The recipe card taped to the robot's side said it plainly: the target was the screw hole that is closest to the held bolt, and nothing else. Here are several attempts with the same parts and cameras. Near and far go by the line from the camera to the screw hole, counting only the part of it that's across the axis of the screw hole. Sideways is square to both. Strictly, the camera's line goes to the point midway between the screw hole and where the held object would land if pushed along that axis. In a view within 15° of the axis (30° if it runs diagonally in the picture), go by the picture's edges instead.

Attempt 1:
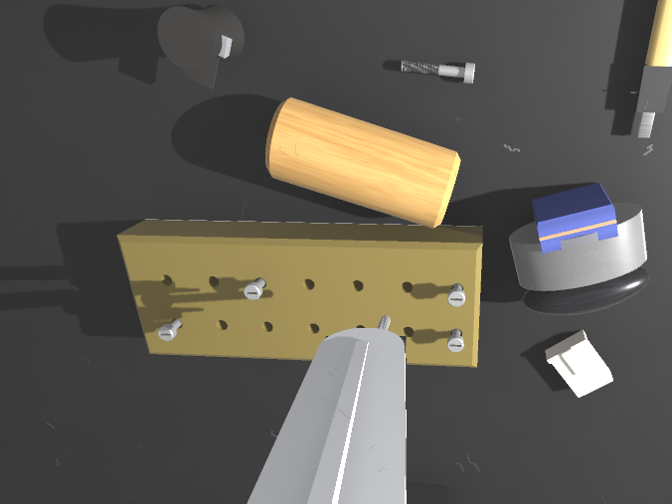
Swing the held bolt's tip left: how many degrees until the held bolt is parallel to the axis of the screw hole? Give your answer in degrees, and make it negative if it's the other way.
0
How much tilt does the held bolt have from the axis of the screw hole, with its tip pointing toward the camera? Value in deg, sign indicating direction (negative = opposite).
-1
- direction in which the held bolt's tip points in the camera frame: [0.09, -0.45, 0.89]

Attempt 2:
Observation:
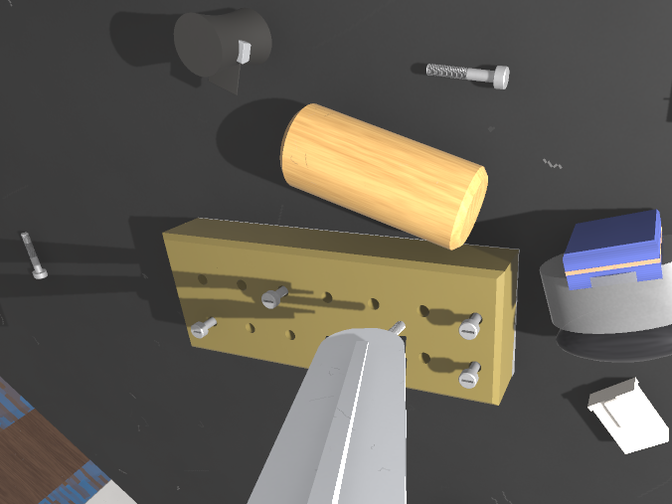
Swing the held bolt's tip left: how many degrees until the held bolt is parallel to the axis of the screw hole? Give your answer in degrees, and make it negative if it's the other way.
3
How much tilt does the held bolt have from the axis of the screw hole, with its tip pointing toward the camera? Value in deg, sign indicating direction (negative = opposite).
-4
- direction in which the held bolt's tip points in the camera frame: [0.35, -0.38, 0.86]

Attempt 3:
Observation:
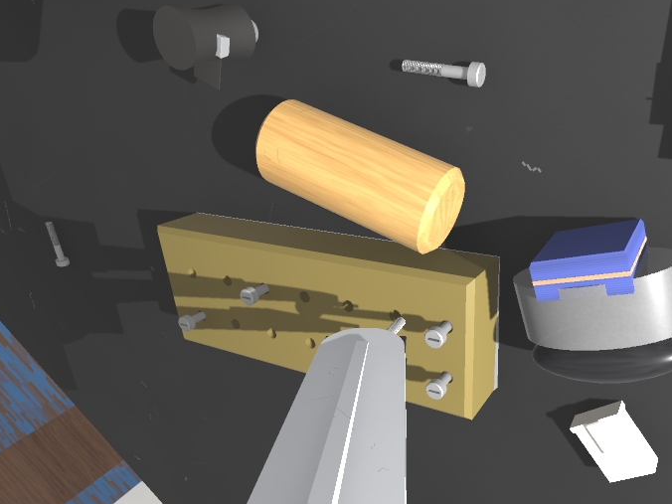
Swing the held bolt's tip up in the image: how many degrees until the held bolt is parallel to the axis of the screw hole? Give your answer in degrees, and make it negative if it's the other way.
-4
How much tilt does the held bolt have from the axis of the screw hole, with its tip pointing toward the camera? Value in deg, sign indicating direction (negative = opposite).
-5
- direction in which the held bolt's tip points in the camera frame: [0.35, -0.43, 0.83]

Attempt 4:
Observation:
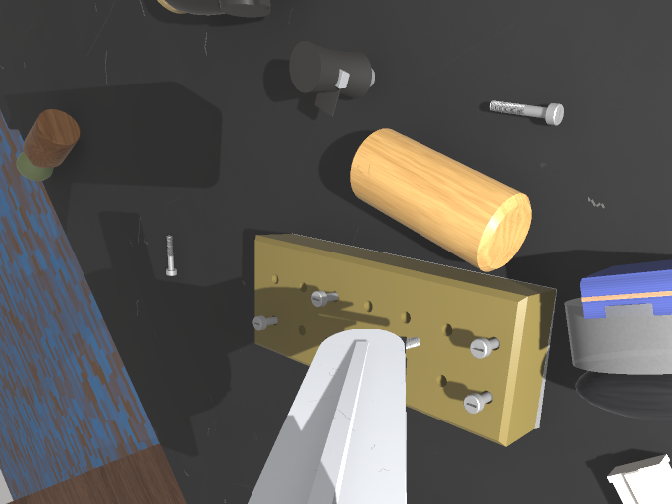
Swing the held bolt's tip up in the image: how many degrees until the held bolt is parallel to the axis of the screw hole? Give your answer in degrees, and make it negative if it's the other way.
1
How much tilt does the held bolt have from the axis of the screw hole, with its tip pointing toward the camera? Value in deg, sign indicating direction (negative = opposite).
1
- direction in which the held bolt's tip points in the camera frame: [0.63, -0.15, 0.76]

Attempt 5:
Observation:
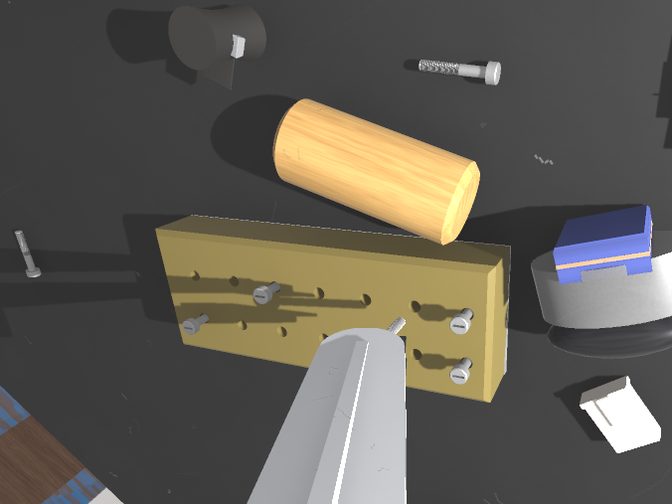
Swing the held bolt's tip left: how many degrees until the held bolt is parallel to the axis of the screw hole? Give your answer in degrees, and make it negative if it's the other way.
0
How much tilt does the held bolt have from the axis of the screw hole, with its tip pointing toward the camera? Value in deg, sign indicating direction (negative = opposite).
0
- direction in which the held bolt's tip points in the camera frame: [0.35, -0.43, 0.83]

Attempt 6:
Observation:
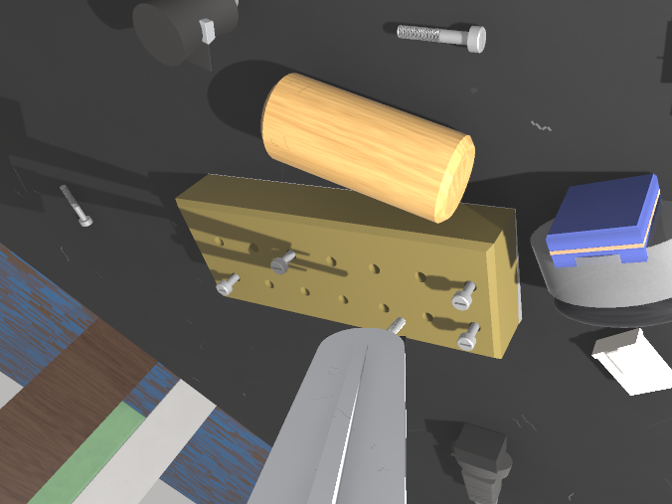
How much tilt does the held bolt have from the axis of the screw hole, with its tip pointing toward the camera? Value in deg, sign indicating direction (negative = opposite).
-17
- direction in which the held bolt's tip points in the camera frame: [0.35, -0.43, 0.83]

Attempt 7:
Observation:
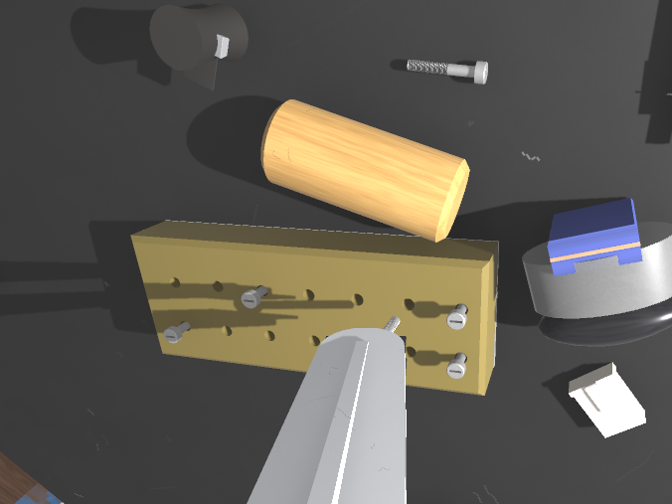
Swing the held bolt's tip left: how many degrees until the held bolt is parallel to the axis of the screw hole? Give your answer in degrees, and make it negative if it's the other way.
0
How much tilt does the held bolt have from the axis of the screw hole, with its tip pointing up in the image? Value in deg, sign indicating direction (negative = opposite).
0
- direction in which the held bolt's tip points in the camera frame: [0.26, -0.45, 0.86]

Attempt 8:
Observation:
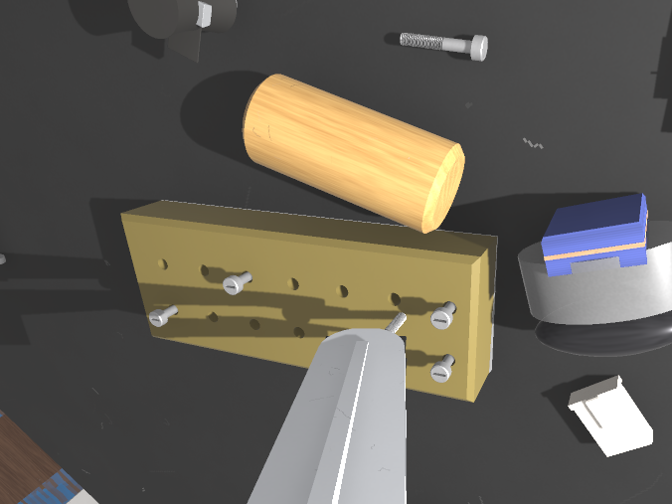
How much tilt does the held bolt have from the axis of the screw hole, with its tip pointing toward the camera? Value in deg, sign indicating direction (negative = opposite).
5
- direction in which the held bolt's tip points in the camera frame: [0.38, -0.50, 0.78]
